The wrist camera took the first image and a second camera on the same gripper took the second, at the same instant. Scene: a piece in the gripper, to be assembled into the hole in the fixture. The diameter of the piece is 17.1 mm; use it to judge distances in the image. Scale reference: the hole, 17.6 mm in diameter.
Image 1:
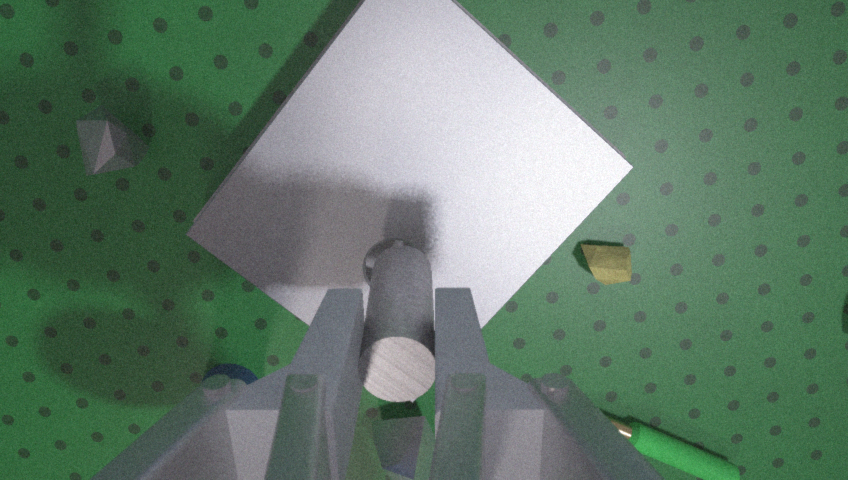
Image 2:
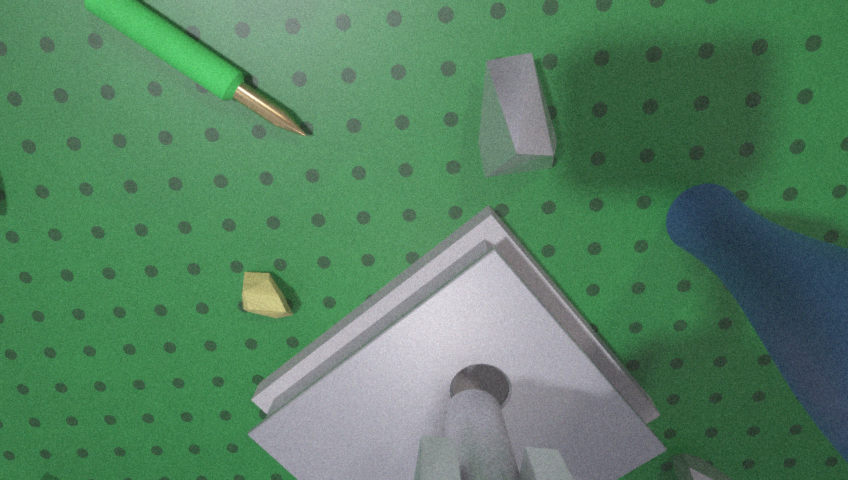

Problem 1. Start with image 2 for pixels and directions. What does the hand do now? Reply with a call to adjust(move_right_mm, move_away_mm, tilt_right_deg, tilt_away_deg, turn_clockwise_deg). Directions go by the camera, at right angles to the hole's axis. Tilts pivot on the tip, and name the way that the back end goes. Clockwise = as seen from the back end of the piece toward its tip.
adjust(3.1, -1.4, -3, 8, 0)
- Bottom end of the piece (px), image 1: [402, 272]
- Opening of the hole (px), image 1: [394, 268]
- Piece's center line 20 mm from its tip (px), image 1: [400, 307]
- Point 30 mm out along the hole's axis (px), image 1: [391, 304]
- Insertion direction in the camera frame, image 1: [-0.01, -0.28, 0.96]
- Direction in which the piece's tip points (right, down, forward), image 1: [0.00, -0.41, 0.91]
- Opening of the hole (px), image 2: [480, 390]
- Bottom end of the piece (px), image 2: [472, 415]
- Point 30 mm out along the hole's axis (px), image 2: [488, 456]
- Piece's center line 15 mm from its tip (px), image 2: [478, 443]
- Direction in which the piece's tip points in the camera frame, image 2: [0.00, -0.22, 0.98]
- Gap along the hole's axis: 10 mm
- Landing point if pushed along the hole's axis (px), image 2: [471, 395]
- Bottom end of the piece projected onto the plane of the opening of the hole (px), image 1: [402, 261]
